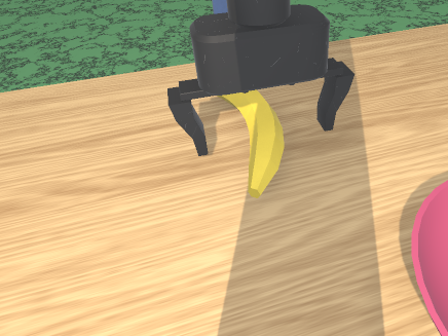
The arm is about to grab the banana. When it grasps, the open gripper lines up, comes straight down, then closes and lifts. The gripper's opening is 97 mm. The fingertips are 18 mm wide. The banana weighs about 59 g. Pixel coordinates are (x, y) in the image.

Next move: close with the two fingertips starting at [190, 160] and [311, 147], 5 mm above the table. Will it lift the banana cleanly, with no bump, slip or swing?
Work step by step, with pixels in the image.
Way in: clear.
The fingers overlap it by 19 mm from their tips.
Width at the pads: 31 mm
Once gripped, the pads press on it head-on.
Weight: about 59 g
Center of mass: [253, 118], 40 mm horizontally from the middle of where it's gripped
The pads can hold that.
Answer: Yes
